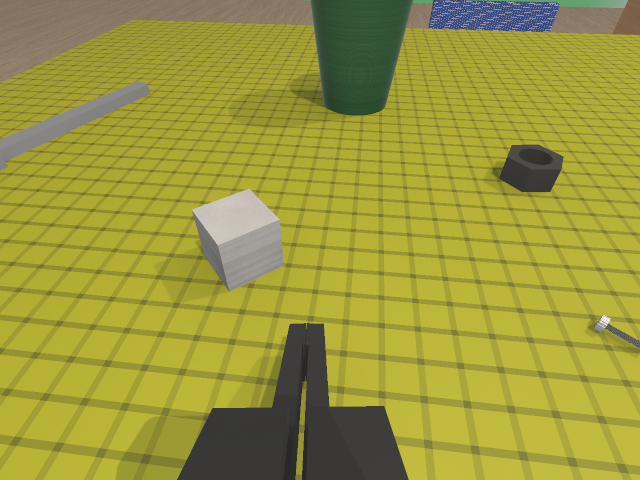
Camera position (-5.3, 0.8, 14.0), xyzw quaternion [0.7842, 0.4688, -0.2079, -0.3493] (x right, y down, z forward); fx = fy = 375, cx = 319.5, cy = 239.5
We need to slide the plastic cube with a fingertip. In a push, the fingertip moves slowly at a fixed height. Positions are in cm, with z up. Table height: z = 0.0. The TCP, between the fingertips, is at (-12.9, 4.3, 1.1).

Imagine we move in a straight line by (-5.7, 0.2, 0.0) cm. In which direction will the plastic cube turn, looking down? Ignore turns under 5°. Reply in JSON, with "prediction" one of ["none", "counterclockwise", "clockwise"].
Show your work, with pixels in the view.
The push goes from (307, 339) to (259, 250).
In the view, it goes mostly up.
The center of mass is at (239, 238). Projected to the push's height, it's at (240, 244).
The push's line passes right of the center of mass.
Pushing up, right of the center of mass, turns it counterclockwise.
Answer: {"prediction": "counterclockwise"}

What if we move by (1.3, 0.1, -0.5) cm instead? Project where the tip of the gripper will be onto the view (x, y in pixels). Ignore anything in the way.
(323, 371)

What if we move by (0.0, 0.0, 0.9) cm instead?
(306, 326)
